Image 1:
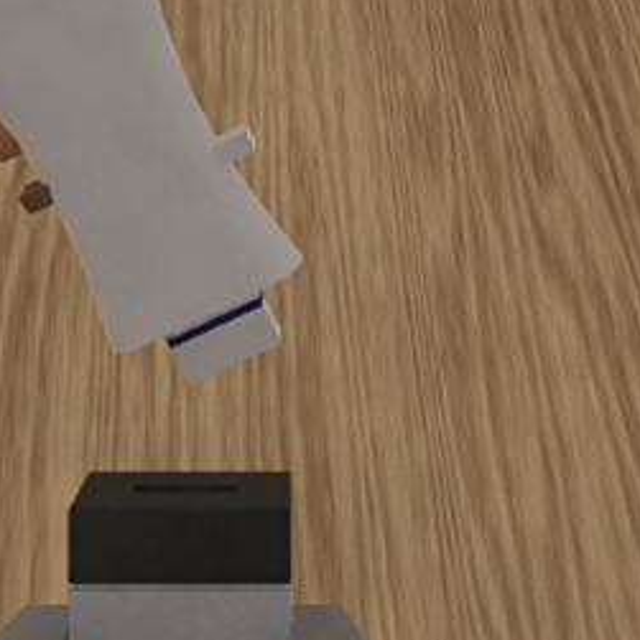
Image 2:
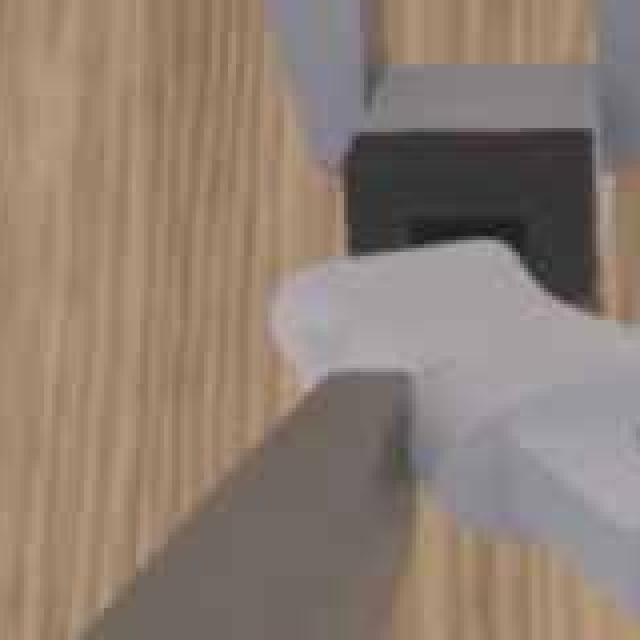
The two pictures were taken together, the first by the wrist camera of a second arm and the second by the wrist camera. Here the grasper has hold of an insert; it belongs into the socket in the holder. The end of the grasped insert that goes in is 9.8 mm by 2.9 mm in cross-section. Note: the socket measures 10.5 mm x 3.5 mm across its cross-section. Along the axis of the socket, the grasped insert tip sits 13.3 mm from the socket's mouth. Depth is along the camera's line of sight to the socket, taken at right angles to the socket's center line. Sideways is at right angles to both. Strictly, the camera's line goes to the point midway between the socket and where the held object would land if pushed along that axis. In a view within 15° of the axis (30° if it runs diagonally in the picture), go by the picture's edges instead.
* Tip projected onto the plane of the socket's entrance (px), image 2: [405, 218]
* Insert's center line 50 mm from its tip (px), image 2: [600, 448]
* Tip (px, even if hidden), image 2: [378, 285]
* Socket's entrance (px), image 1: [184, 487]
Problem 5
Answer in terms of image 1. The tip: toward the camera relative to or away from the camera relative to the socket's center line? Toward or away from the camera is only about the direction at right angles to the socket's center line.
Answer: Toward
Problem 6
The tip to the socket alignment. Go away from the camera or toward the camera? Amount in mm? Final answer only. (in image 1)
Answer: Away, 2.3 mm
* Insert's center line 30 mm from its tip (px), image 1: [88, 85]
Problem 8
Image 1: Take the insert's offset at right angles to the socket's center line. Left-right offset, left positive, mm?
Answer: -5.1 mm
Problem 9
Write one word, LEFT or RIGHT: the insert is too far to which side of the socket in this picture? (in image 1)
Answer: RIGHT
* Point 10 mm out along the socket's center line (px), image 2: [450, 288]
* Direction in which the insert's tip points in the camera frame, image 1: [0.44, 0.86, 0.27]
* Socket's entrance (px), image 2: [467, 238]
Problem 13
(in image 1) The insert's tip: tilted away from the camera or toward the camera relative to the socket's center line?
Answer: Away
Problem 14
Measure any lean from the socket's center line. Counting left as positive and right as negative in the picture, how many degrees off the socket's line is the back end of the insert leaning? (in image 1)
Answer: 27°
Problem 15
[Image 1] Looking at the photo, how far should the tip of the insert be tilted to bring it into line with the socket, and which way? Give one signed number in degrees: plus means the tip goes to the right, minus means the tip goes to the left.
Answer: -27°
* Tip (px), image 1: [236, 358]
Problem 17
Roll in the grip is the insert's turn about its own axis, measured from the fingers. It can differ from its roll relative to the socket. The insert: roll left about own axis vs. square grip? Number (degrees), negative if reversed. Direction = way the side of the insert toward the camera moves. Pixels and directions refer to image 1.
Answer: -3
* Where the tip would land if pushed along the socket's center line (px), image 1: [237, 493]
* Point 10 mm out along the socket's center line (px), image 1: [184, 388]
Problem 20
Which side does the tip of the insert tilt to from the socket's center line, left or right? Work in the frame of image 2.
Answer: Left
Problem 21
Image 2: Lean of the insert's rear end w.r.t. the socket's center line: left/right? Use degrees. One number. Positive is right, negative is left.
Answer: 20
